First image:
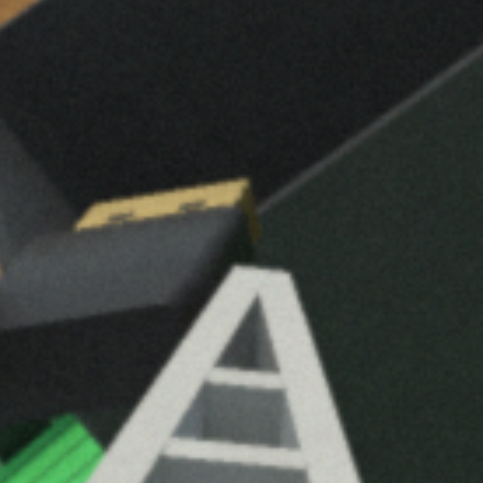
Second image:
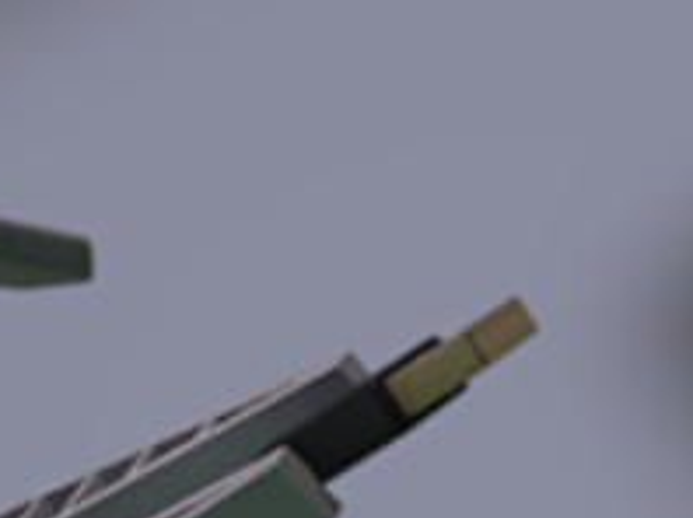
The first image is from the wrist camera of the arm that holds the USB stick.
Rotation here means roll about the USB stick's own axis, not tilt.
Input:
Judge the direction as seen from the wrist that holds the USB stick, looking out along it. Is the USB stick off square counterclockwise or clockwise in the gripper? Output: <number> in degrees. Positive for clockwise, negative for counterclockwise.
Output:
-16
